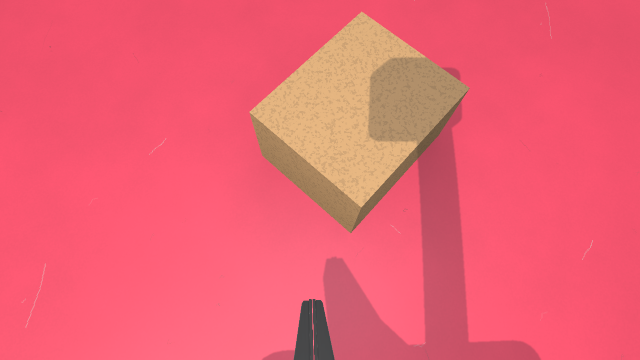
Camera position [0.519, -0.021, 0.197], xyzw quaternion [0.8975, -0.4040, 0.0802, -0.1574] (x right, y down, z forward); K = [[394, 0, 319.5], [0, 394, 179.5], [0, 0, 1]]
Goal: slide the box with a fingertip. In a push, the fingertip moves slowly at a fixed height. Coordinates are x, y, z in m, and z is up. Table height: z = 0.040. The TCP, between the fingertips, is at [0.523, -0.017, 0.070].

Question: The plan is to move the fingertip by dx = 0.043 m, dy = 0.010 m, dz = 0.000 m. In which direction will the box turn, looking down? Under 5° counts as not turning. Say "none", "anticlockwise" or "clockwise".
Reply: anticlockwise
